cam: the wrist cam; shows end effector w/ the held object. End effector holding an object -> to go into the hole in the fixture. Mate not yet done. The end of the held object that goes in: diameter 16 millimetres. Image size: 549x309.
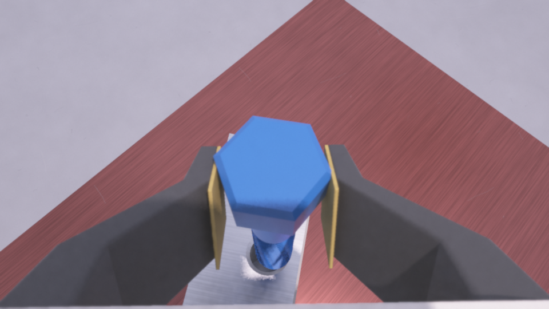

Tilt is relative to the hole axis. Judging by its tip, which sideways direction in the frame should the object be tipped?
Left
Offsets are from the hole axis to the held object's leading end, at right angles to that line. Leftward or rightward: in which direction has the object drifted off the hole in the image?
Rightward
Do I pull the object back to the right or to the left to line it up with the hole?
left
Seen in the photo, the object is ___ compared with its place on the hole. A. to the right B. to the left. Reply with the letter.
A
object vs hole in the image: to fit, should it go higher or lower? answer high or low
high
